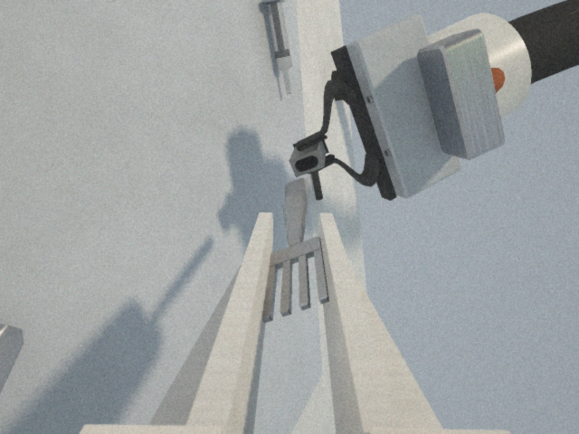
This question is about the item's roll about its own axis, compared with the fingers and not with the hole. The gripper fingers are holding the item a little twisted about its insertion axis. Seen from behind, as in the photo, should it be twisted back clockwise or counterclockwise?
Clockwise

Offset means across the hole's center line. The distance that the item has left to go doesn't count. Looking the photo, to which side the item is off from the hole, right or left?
Left

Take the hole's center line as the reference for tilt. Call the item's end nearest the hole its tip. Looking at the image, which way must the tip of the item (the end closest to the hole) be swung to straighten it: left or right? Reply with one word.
right

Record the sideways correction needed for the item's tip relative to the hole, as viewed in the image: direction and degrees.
Right, 5°

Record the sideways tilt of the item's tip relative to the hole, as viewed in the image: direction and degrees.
Left, 5°

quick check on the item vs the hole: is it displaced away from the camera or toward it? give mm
away from the camera, 8.0 mm

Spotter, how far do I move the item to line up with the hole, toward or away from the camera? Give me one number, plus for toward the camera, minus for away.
+8.0 mm

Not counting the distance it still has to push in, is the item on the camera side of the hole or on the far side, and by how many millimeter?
On the far side, 8.0 mm.

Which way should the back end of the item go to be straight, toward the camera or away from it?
Away from the camera, by 4°.
